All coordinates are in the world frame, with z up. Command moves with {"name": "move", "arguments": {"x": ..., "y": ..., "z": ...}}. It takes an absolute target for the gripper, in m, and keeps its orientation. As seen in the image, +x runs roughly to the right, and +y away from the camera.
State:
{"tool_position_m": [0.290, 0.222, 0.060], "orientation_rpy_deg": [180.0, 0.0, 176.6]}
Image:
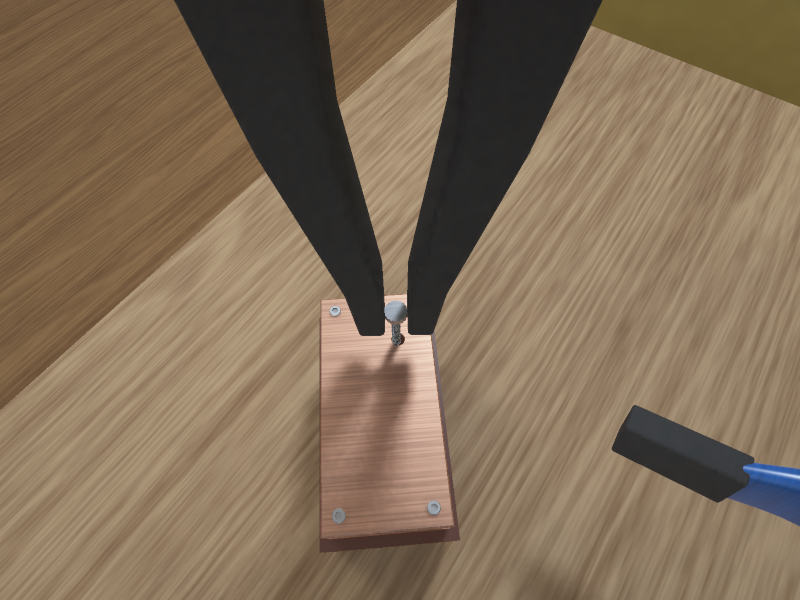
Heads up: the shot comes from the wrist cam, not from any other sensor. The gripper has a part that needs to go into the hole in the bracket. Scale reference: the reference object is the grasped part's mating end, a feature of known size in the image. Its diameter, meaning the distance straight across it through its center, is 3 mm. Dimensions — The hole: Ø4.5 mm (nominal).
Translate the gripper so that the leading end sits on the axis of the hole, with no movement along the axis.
{"name": "move", "arguments": {"x": 0.291, "y": 0.224, "z": 0.060}}

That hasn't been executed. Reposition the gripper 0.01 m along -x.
{"name": "move", "arguments": {"x": 0.280, "y": 0.222, "z": 0.060}}
